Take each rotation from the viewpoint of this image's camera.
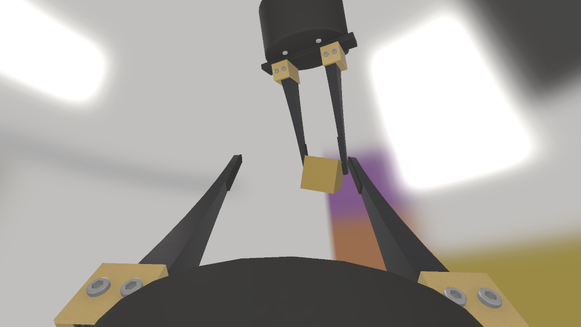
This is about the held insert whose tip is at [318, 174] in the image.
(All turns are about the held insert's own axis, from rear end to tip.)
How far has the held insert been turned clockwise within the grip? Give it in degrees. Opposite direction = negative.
+17.1
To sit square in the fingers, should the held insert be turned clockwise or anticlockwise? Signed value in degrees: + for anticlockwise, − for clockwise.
+17.1
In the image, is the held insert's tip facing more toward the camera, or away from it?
Toward
